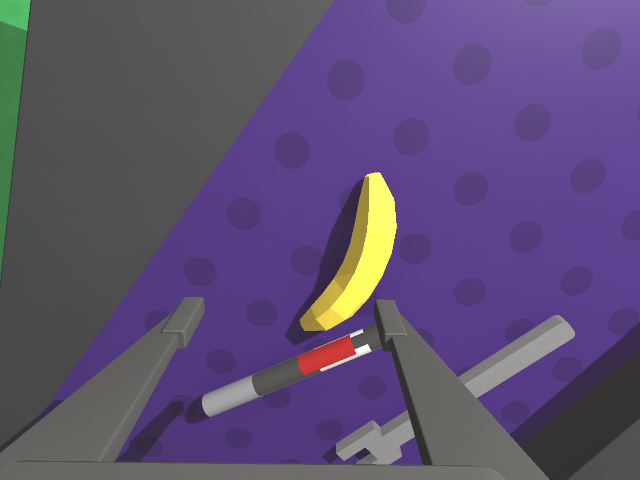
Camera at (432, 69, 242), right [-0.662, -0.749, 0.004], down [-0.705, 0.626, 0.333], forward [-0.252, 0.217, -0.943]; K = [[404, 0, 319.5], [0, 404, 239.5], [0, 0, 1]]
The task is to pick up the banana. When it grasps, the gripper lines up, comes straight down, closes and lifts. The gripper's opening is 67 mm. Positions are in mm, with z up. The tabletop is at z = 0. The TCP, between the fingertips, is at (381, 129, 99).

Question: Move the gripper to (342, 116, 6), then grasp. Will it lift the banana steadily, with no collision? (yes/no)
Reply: yes

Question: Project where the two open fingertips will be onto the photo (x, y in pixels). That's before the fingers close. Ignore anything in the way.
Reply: (303, 262) and (409, 264)

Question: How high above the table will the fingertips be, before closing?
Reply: 6 mm
